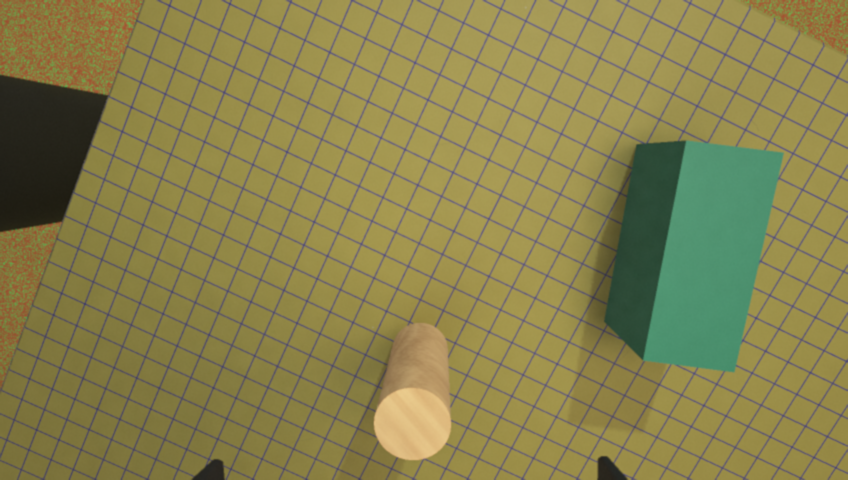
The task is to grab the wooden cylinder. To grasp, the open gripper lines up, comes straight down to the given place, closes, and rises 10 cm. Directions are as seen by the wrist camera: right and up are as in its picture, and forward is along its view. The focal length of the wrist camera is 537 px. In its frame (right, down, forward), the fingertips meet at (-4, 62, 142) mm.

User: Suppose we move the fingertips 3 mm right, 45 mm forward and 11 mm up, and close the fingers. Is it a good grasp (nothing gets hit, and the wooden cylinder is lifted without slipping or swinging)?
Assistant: No.

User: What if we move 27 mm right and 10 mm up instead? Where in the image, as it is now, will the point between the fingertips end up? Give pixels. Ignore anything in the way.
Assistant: (511, 435)

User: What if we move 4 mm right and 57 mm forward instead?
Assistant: (424, 406)

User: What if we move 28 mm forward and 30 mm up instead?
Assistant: (411, 338)
